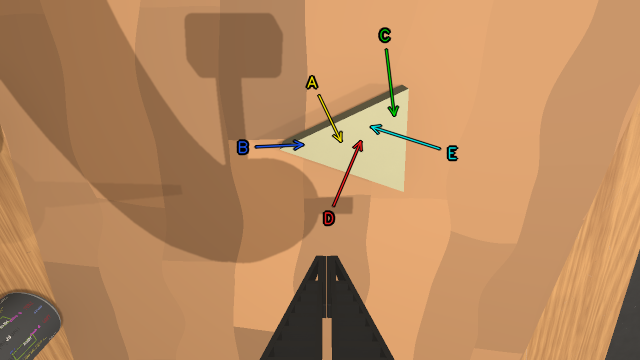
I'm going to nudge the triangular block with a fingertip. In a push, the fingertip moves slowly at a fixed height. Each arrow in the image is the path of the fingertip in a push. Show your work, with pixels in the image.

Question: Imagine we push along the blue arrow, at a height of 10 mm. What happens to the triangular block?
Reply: Center of mass: [361, 141]
Path: [256, 146] to [302, 144]
The line of the push goes through the center of mass.
That leaves almost no lever to turn it.
Answer: It slides along with almost no turn.
